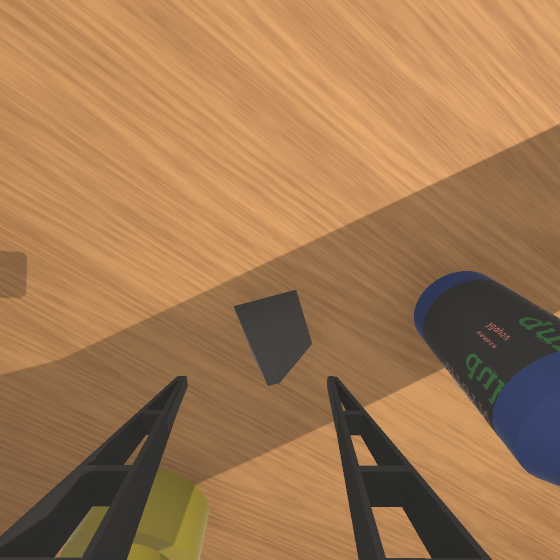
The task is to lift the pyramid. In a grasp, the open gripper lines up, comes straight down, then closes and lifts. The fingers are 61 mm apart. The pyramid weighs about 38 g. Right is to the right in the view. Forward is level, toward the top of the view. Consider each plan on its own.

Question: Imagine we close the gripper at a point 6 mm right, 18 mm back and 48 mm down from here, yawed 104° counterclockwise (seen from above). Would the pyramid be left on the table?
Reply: No.

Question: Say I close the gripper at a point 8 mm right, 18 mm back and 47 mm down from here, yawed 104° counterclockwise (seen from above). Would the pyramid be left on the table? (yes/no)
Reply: no

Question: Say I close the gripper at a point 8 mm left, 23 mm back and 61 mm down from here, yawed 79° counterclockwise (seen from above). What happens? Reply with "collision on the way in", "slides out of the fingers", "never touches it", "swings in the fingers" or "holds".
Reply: slides out of the fingers

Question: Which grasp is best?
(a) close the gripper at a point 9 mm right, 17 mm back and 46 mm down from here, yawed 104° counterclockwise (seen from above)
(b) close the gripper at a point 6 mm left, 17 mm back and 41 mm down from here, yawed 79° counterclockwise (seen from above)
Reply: (a)

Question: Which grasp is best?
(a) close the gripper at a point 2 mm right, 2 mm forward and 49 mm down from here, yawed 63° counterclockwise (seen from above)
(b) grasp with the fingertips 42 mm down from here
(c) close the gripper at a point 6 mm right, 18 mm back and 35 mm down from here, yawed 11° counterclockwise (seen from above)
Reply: (c)

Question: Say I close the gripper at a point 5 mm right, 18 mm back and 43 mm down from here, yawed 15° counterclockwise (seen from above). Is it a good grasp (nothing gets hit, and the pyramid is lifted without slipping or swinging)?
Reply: Yes

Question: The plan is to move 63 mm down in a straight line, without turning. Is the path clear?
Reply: Yes.

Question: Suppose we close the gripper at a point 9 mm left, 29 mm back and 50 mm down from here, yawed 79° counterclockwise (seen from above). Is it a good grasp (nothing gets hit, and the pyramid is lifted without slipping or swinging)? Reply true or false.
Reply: false

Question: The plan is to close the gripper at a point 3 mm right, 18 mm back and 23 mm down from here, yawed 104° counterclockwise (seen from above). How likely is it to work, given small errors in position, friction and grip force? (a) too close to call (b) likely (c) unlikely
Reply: a

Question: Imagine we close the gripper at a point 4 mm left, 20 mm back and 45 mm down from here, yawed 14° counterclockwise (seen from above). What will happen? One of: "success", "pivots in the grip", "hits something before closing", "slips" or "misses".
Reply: success
